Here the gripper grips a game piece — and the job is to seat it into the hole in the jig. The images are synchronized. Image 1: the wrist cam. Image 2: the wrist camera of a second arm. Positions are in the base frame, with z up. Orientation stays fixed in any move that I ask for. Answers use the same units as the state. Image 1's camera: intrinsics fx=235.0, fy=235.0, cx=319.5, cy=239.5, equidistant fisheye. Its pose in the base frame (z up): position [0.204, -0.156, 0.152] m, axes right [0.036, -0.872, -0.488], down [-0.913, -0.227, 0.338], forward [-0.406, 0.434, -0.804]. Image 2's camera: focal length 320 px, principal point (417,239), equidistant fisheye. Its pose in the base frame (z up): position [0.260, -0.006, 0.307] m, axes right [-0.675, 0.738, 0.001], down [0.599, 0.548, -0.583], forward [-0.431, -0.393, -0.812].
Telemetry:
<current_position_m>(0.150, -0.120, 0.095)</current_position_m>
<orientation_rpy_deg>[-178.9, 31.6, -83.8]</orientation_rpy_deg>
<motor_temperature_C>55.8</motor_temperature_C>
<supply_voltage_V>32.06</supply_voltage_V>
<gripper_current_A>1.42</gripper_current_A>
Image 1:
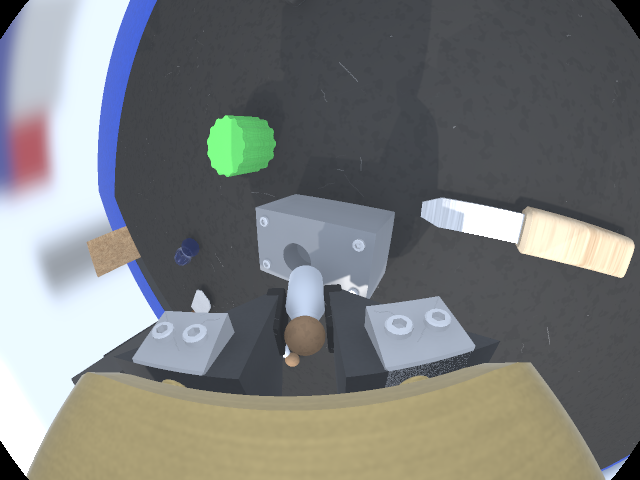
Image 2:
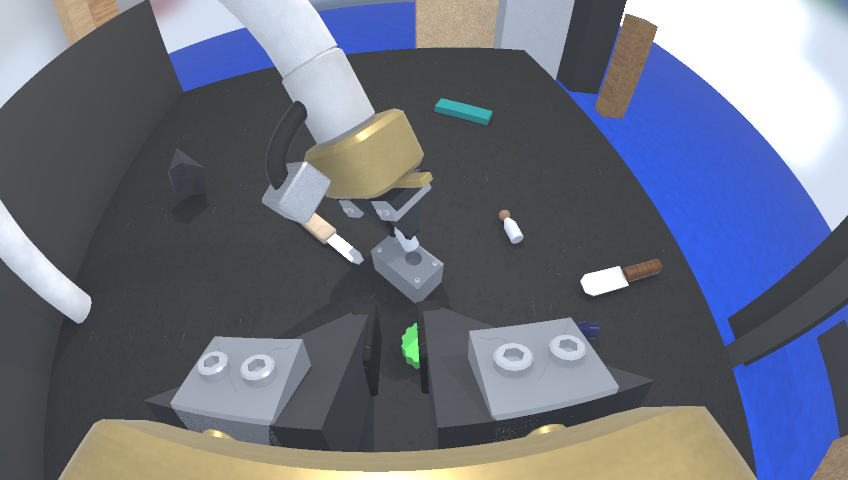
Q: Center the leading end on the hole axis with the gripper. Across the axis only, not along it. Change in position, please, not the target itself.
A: (0.006, 0.007, 0.000)
